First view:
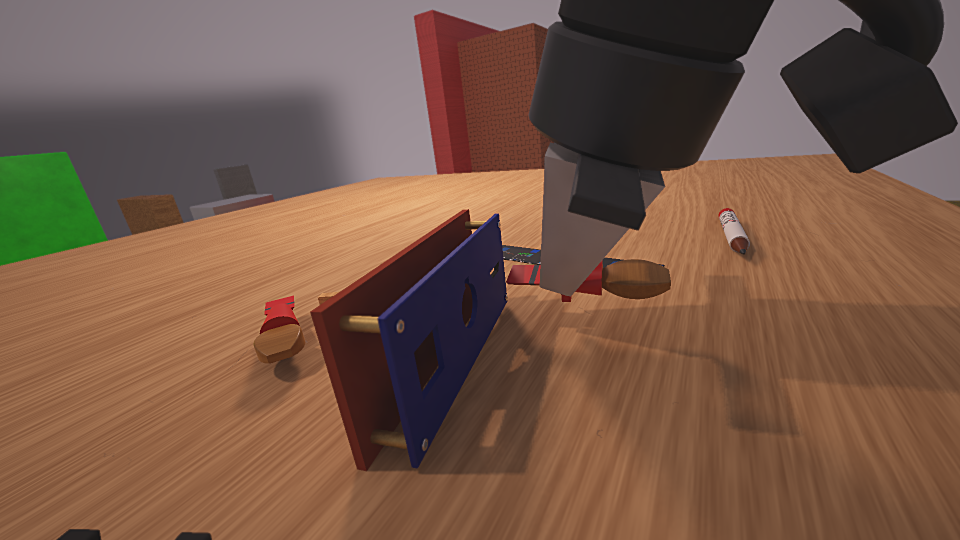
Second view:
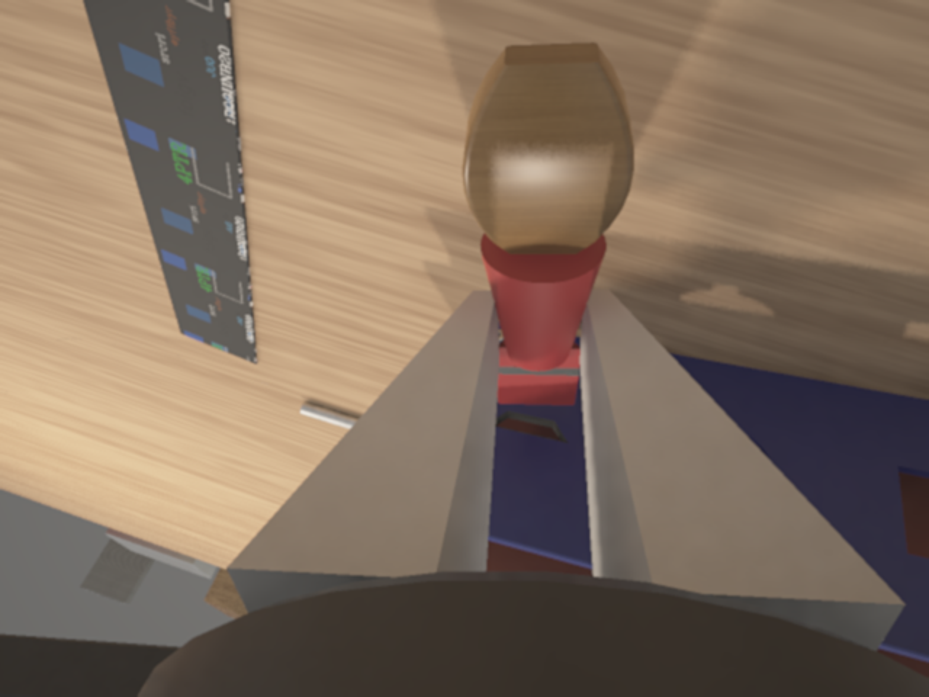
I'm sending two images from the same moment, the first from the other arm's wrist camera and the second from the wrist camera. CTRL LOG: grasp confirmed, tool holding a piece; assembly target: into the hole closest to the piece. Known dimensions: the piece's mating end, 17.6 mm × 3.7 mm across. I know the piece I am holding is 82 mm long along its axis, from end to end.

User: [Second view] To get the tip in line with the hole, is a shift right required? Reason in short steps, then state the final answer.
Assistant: Tip at (535, 397), hole at (528, 424)
Gap along the axis ≈ 8.5 mm
Pushed straight in, it lands at (535, 415)
Its miss has a component of 7.3 px right
Scale that way ≈ 4.11 px/mm
Offset = 7.3 / 4.11 = 1.8 mm
Final answer: no
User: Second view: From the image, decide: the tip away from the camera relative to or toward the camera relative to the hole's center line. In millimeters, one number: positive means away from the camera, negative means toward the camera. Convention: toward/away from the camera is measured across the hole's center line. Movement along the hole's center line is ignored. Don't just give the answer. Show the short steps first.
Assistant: The second view: tip at (535, 397), hole at (528, 424)
The first view: tip at (509, 276), hole at (495, 270)
Let g be the gap along the axis, d the offset away from the second view's camera, and s the offset to the right in the second view
s ≈ 1.8 mm
In the second view it looks 6.2 mm out along the axis: 0.47 g + 0.88 d - 0.01 s = 6.2
In the first view it looks 8.2 mm out along the axis: 0.96 g + 0.16 d - 0.23 s = 8.2
Solving: g = 8.6 mm, d = 2.5 mm
Final answer: +2.5
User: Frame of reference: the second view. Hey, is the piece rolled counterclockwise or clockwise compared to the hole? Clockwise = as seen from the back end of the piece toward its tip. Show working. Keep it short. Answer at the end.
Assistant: Across its tip, its midline runs from (502, 396) to (569, 398)
Matched to the hole, that would run from (503, 390) to (568, 405)
So it's rolled about 13° counterclockwise
Final answer: counterclockwise
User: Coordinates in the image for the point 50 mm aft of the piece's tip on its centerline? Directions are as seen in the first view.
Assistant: (602, 277)
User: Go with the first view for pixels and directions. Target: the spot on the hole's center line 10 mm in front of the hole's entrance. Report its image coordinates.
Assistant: (512, 270)
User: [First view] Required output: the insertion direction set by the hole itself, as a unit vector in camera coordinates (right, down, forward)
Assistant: [-0.95, 0.00, 0.32]
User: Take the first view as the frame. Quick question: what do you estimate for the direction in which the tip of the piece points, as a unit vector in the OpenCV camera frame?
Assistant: [-0.94, -0.01, 0.34]
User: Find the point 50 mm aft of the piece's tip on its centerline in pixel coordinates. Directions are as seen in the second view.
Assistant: (542, 243)
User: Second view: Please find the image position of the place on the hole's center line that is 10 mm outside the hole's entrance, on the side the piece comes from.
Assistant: (528, 404)
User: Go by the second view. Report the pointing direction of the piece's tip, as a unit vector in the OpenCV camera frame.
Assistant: [0.08, 0.58, 0.81]
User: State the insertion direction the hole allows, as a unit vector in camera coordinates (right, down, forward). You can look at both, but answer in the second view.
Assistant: [0.10, 0.58, 0.81]
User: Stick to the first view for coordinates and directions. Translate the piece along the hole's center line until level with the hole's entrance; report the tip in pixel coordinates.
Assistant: (495, 276)
